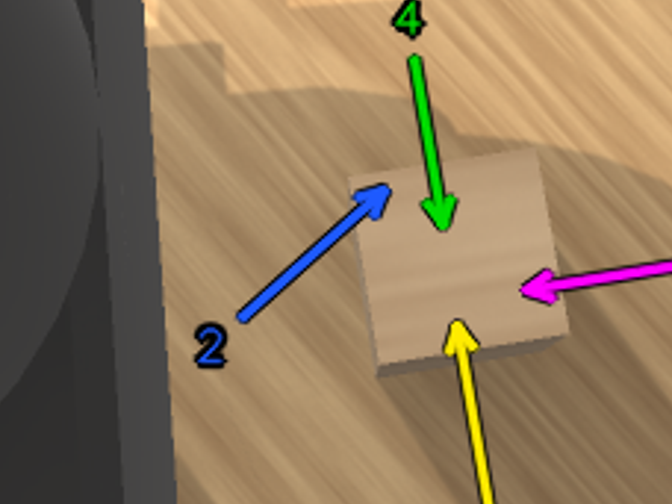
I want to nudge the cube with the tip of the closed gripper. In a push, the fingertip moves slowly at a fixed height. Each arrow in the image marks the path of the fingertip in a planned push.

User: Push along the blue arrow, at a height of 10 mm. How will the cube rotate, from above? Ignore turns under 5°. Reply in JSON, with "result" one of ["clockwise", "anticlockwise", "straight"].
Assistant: {"result": "clockwise"}
